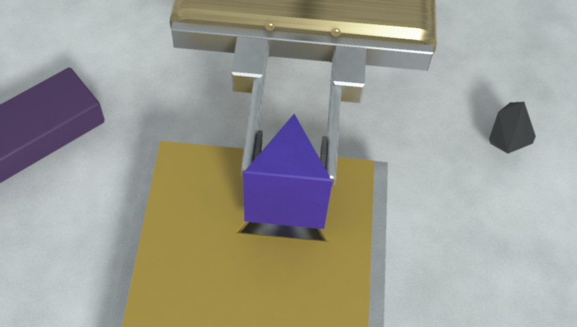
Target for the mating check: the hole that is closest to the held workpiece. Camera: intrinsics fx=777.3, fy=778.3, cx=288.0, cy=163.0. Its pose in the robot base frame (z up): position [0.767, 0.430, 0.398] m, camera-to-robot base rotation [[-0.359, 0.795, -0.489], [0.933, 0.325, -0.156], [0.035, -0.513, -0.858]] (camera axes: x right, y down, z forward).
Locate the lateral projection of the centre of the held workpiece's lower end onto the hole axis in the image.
(284,205)
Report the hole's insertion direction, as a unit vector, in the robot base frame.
[0.00, 0.00, -1.00]
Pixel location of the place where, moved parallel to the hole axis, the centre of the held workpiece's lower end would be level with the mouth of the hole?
(285,213)
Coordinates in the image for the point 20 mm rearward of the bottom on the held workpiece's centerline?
(287,186)
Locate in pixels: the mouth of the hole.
(284,213)
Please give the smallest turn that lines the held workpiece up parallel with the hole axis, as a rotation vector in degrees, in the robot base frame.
[0, 0, 0]
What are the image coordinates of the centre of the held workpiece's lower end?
(286,205)
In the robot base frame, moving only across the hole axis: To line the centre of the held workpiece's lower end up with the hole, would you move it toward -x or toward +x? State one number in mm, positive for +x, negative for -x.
0.3
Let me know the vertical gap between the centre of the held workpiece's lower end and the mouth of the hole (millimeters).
8.4
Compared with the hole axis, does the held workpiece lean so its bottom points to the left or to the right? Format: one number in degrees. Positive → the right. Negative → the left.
-0.2
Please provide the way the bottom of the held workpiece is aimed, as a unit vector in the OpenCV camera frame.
[-0.04, 0.51, 0.86]
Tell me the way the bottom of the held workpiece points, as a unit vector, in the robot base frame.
[0.00, 0.00, -1.00]
